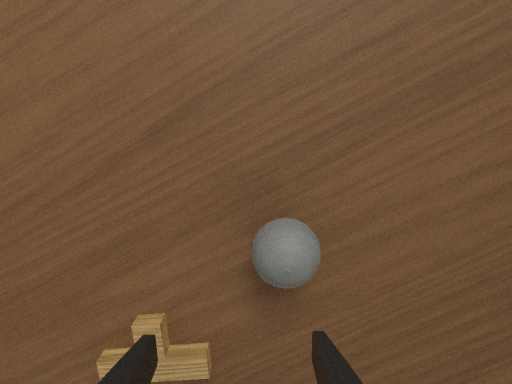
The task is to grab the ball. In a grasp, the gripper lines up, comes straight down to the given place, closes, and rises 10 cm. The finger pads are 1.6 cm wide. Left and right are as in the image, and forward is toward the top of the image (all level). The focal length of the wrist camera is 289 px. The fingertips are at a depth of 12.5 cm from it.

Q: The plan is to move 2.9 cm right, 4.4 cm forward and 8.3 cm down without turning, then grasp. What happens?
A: The fingers miss it, and close on air.

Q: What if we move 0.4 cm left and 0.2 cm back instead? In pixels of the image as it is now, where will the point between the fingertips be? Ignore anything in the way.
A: [226, 350]

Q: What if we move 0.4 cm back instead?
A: [234, 354]

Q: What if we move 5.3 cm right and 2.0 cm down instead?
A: [342, 315]
